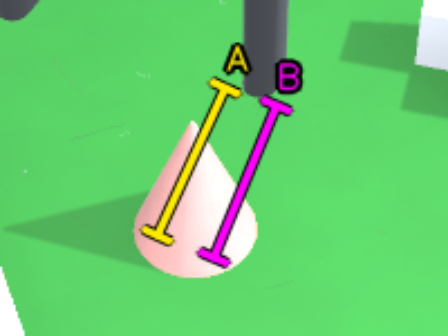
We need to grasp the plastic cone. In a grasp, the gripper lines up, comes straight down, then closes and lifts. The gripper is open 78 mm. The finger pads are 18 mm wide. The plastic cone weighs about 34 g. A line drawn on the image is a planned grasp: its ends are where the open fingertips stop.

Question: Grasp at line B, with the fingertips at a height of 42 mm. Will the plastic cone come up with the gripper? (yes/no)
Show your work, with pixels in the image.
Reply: Open fingertips: [213, 257] and [276, 105]
Way in: clear.
Between the pads: nothing. They close 6 mm to the side of it.
Answer: no
